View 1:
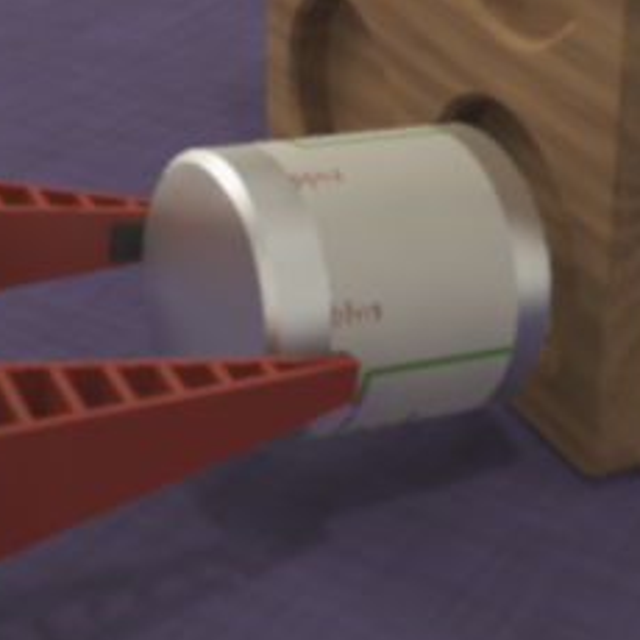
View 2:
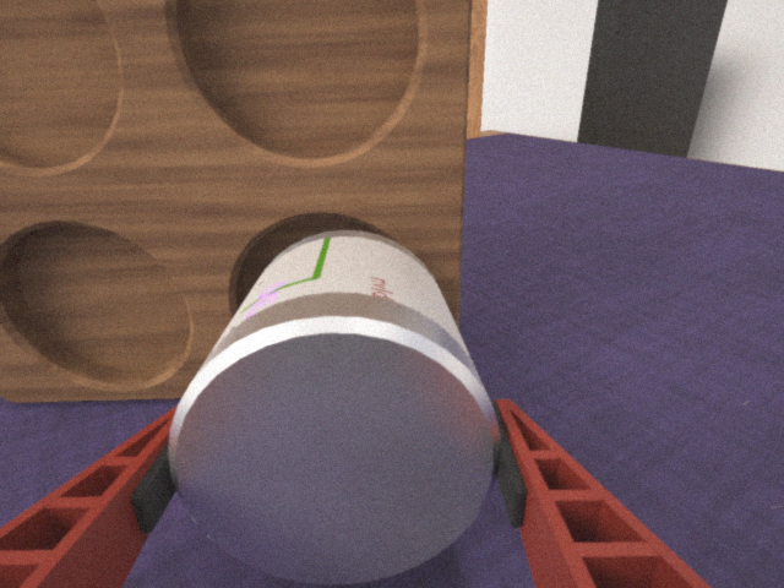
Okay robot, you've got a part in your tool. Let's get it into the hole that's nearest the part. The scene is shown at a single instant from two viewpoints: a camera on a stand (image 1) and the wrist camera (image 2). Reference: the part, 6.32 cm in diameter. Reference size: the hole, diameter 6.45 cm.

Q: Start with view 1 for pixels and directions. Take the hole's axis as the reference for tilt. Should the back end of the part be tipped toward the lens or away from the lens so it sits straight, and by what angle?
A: Away from the lens, 6°
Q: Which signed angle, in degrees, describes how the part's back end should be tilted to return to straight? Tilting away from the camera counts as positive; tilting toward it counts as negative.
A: +6°
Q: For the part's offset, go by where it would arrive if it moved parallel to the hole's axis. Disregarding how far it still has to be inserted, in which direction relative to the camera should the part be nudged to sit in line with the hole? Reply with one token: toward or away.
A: away
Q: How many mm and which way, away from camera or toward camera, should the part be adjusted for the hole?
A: 6.8 mm away from the camera.
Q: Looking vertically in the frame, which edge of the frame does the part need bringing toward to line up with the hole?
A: The top edge
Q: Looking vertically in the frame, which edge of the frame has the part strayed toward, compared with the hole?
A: The bottom edge
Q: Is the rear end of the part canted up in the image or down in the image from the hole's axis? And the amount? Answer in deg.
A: 4 deg up
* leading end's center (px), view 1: [472, 263]
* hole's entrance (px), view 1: [495, 238]
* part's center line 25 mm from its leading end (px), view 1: [376, 277]
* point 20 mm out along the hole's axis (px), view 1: [417, 255]
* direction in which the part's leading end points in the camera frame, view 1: [0.90, -0.08, 0.43]
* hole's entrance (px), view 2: [328, 307]
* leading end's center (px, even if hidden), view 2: [348, 323]
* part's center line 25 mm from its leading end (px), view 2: [346, 361]
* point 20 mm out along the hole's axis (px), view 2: [320, 339]
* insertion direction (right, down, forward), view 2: [0.00, -0.46, 0.89]
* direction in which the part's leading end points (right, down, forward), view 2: [-0.06, -0.36, 0.93]
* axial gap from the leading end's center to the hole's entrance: 1.04 cm
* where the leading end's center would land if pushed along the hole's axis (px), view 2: [351, 307]
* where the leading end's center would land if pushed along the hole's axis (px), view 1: [513, 254]
